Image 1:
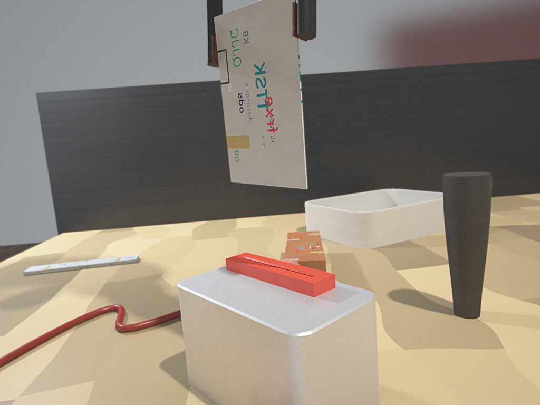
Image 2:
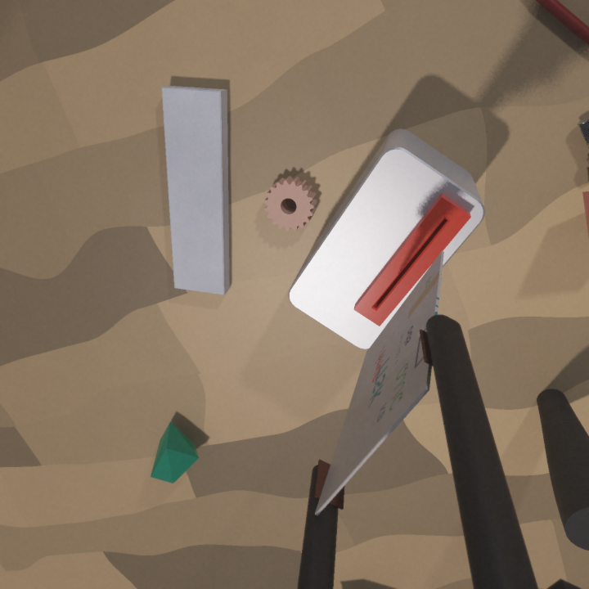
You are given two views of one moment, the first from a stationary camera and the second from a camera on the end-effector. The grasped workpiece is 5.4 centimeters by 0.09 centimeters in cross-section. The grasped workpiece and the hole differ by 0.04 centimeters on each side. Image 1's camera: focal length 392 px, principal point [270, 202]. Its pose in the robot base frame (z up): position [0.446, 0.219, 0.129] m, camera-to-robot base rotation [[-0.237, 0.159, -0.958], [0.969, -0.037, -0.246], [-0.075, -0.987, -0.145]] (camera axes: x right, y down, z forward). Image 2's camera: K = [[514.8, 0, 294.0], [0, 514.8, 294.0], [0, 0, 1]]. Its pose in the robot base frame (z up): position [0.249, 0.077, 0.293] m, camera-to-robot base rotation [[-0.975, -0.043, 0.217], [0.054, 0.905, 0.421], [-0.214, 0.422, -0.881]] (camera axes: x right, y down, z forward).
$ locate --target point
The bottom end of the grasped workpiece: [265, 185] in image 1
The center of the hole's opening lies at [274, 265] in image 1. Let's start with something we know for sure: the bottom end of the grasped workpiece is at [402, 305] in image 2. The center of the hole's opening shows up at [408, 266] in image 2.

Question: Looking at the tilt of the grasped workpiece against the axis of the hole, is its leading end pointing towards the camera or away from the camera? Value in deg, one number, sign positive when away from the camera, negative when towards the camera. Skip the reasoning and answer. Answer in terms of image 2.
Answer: -1
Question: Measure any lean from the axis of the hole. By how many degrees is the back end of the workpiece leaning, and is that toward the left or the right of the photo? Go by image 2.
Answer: 4°, toward the left.
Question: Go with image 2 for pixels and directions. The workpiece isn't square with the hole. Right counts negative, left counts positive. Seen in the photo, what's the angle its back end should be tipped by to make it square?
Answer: -4°
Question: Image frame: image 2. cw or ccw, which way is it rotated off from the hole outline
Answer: ccw
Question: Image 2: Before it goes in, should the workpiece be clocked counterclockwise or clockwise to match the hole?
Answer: clockwise
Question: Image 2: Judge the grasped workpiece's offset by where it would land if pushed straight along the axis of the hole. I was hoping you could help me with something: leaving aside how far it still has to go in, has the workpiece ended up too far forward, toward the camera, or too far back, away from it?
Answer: forward
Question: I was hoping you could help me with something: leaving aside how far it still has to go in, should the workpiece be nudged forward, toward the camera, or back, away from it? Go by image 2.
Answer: back
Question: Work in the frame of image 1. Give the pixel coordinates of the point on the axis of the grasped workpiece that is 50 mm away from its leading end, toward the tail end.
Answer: [257, 84]
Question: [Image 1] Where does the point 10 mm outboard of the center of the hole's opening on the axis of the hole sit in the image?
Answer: [273, 247]
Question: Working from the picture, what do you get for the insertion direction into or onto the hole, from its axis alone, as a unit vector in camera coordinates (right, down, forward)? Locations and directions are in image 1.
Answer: [0.07, 0.99, 0.15]
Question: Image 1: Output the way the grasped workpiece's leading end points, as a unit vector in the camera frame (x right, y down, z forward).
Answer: [0.08, 0.97, 0.22]
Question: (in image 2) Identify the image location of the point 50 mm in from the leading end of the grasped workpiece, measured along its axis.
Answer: [385, 377]
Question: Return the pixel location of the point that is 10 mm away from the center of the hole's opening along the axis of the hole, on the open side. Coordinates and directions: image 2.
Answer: [408, 274]
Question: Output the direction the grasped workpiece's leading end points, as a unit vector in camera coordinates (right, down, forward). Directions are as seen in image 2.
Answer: [0.29, -0.43, 0.86]
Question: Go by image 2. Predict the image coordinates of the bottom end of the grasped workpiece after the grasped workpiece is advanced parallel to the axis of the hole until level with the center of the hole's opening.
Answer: [405, 263]
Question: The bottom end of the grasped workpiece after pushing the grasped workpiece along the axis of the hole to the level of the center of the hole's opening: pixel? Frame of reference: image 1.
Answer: [272, 266]
